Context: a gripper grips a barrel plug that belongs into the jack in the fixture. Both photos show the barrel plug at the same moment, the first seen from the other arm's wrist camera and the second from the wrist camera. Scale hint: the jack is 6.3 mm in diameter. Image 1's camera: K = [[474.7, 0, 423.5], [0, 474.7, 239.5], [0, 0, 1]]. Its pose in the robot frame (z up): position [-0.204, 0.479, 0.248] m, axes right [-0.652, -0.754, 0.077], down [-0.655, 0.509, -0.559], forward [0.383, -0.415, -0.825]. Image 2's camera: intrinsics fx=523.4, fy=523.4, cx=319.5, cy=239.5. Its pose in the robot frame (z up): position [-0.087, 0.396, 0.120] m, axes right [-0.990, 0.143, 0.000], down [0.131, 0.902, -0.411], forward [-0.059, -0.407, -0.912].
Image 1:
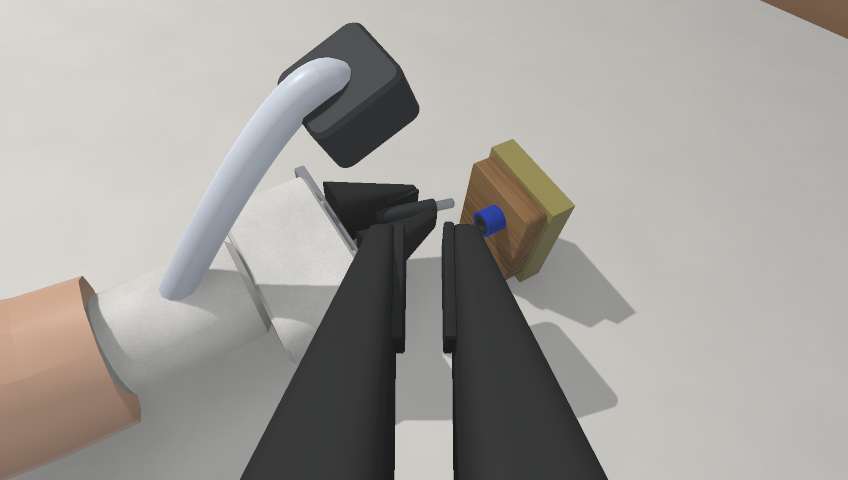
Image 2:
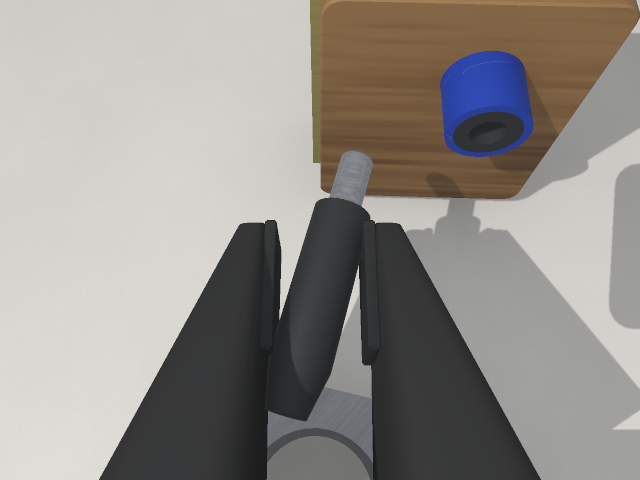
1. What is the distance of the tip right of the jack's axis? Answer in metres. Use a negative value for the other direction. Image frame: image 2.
-0.022

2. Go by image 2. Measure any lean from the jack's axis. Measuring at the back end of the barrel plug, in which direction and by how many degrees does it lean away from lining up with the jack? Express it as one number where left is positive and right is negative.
+13°
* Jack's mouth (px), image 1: (480, 224)
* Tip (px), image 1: (453, 202)
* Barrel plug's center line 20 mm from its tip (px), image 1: (418, 209)
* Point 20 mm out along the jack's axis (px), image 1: (449, 239)
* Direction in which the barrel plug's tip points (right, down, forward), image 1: [0.95, -0.21, 0.22]
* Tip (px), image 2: (358, 156)
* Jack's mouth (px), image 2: (488, 133)
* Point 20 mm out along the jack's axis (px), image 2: (501, 243)
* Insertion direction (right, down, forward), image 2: [0.03, -0.91, 0.41]
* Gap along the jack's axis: 0.003 m
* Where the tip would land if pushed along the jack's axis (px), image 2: (358, 141)
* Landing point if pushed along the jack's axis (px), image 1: (458, 200)

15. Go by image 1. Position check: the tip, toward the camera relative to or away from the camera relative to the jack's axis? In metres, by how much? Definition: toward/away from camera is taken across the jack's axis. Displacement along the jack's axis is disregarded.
0.013 m away

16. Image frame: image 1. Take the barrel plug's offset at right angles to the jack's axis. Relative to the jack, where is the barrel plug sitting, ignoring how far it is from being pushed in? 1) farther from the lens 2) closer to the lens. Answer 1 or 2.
1
